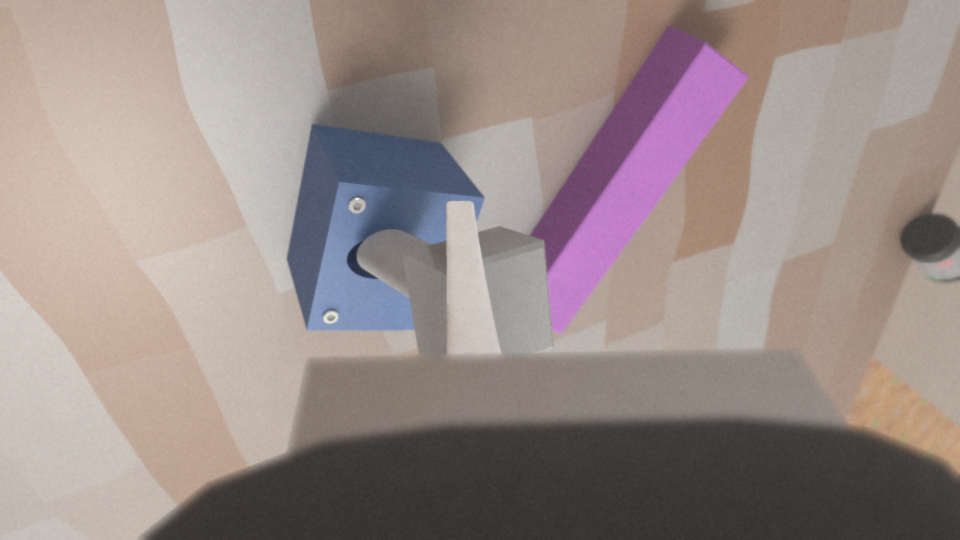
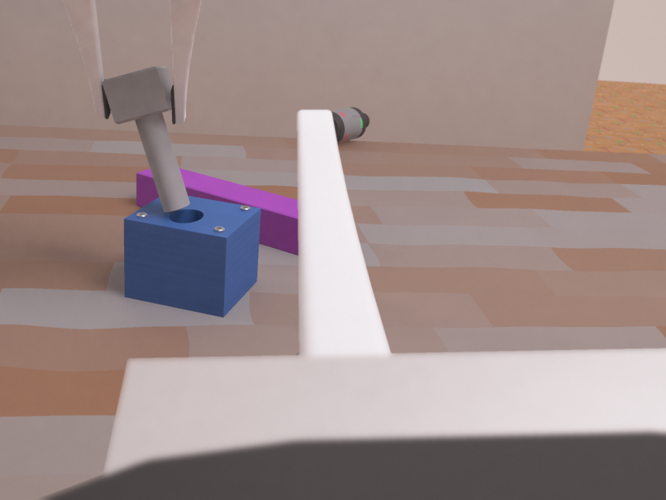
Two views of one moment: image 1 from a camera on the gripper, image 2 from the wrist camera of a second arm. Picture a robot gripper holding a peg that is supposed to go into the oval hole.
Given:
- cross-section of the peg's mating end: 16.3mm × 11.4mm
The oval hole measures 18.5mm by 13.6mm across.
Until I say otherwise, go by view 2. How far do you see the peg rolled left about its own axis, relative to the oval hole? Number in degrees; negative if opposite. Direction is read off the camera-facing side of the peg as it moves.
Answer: -17

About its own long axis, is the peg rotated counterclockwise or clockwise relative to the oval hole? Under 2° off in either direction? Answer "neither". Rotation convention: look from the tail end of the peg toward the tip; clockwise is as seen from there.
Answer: counterclockwise

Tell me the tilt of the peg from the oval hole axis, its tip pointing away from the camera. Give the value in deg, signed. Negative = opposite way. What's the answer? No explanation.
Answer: -12

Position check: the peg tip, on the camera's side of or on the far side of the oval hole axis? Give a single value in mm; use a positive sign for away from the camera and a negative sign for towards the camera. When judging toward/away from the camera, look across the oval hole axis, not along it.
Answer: 1.5

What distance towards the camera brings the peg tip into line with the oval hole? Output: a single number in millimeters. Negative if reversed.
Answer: 1.5

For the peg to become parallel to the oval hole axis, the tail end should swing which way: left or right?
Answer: right

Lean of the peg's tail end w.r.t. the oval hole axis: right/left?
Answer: left
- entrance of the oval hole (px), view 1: [380, 258]
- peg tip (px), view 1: [386, 251]
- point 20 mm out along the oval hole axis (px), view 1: [401, 302]
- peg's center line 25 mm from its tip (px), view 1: [426, 273]
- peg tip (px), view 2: [177, 207]
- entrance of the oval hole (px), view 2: [186, 216]
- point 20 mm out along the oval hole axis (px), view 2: [187, 171]
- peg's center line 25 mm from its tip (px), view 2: [159, 150]
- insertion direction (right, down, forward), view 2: [-0.09, 0.92, 0.37]
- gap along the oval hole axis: 3.3 mm
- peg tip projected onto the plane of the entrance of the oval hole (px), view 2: [176, 214]
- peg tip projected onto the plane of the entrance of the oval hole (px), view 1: [382, 244]
